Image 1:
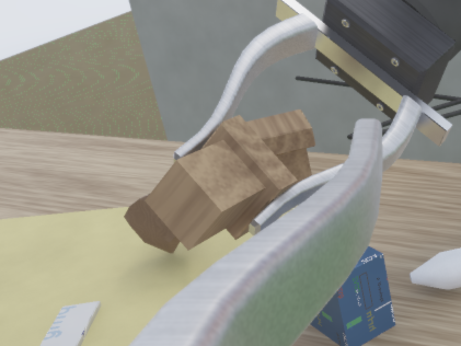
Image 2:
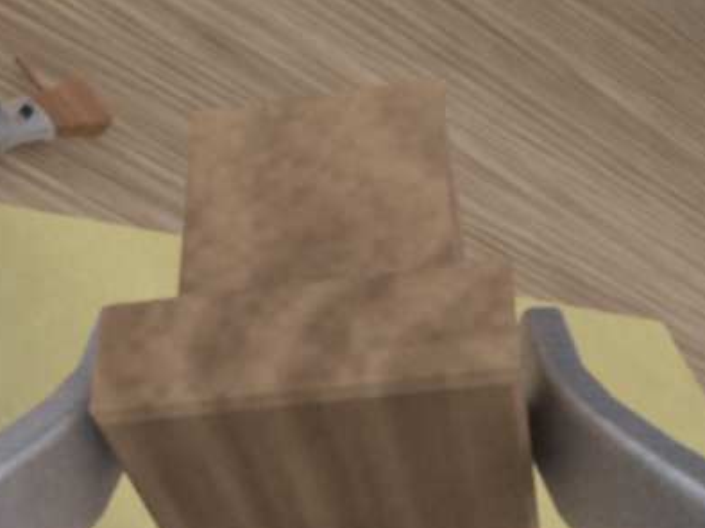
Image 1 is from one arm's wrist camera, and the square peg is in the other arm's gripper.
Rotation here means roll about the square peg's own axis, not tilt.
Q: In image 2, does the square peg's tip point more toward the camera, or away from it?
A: Away
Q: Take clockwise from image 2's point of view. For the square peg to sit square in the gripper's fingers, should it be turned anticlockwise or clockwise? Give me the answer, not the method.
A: Clockwise
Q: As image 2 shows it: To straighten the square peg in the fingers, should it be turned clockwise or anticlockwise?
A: Clockwise
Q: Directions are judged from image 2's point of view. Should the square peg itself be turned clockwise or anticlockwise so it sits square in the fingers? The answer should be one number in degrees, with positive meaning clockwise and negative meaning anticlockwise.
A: 10
